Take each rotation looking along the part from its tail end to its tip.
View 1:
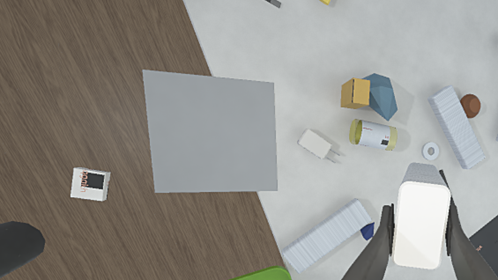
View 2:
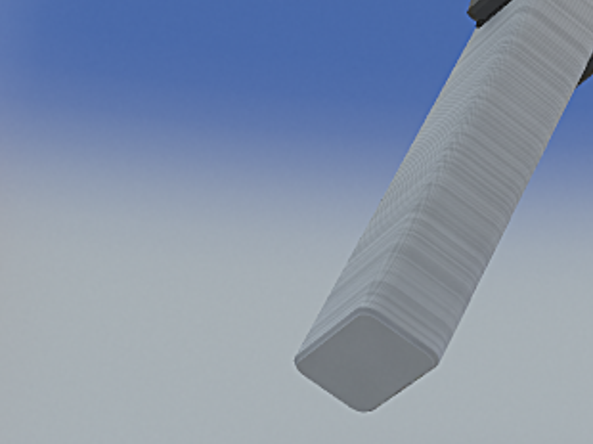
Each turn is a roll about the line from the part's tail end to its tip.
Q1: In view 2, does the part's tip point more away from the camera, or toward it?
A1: toward

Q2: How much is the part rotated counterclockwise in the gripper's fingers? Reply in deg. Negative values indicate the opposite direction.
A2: -7.3

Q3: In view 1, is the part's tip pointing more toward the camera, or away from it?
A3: away
